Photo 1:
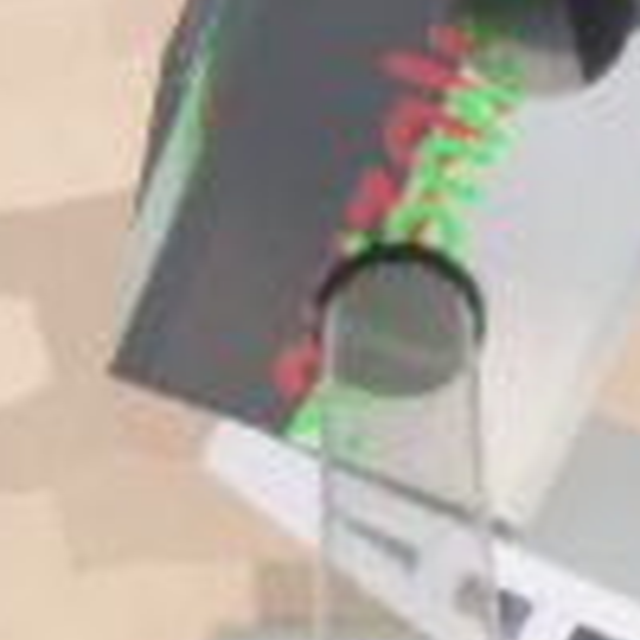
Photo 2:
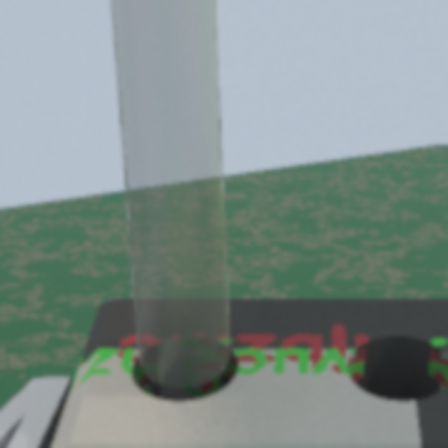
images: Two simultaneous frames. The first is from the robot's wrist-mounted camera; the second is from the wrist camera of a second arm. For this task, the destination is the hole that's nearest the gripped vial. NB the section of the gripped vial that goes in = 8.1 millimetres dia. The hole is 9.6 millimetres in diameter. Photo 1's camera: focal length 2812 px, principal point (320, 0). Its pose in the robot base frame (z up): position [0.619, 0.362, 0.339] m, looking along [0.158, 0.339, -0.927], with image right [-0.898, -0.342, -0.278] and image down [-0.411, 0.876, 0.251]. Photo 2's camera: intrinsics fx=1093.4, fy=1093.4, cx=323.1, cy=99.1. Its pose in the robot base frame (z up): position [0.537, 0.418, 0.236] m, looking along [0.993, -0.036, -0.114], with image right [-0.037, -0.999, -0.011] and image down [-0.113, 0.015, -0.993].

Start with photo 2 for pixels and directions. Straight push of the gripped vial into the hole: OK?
Yes. It's lined up and straight, so slide it straight in.
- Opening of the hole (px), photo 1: (399, 320)
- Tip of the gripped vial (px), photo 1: (399, 324)
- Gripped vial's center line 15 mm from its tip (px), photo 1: (403, 467)
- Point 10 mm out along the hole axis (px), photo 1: (401, 411)
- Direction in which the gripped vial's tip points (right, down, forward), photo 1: [0.01, -0.36, 0.93]
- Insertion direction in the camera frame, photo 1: [0.01, -0.36, 0.93]
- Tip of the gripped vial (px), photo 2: (185, 362)
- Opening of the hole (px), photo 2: (185, 367)
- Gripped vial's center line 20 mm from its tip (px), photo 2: (173, 161)
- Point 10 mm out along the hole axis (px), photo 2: (179, 271)
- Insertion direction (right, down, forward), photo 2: [0.00, 0.92, 0.39]
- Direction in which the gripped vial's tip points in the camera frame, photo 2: [0.00, 0.92, 0.39]
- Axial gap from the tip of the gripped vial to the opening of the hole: 0.5 mm
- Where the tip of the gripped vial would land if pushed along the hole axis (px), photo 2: (185, 367)
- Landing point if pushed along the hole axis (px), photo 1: (399, 320)
